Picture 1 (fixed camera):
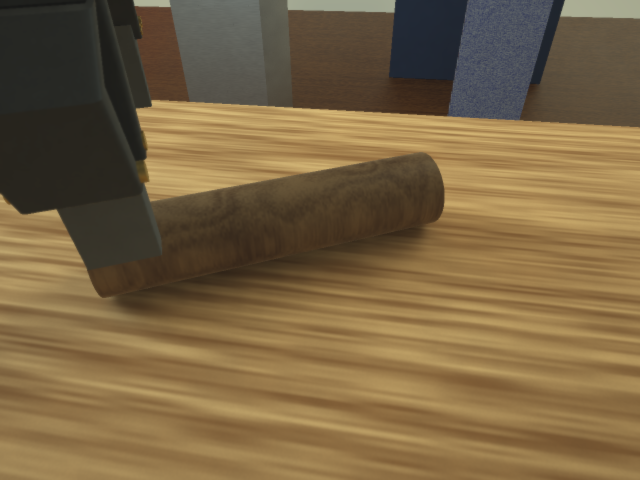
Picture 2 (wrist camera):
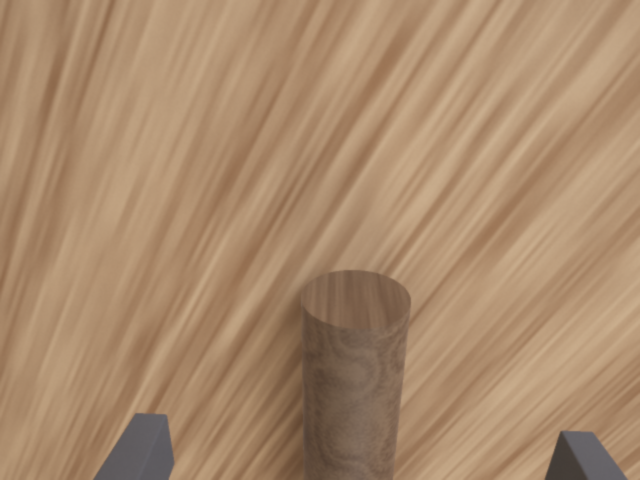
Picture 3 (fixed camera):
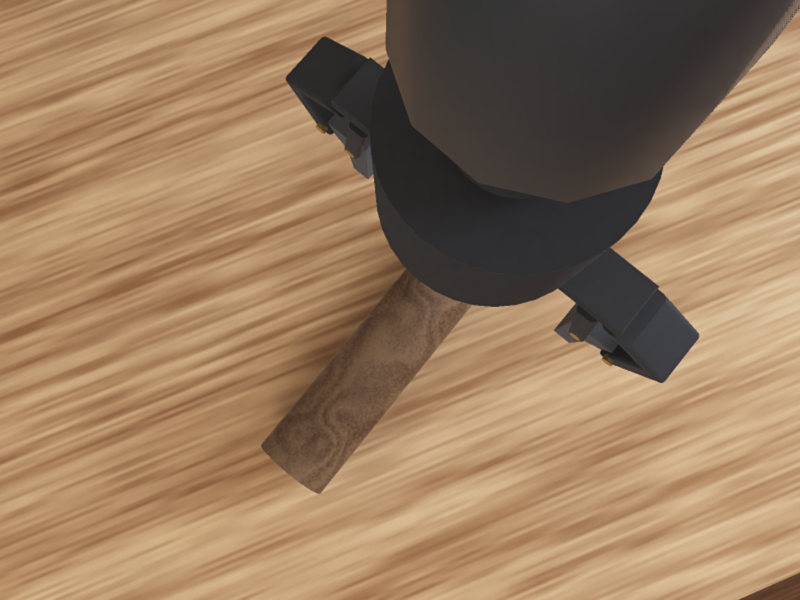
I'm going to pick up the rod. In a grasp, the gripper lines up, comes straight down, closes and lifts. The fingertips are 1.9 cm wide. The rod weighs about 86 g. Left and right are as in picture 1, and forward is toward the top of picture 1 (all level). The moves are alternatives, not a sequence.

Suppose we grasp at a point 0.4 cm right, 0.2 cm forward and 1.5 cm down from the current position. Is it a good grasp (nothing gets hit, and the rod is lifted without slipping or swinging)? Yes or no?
No

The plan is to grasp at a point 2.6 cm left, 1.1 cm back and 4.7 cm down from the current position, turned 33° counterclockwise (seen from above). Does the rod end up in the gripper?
No

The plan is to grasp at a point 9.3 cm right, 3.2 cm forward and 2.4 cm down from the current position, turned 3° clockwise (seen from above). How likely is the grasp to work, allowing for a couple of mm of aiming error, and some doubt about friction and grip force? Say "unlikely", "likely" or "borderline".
unlikely
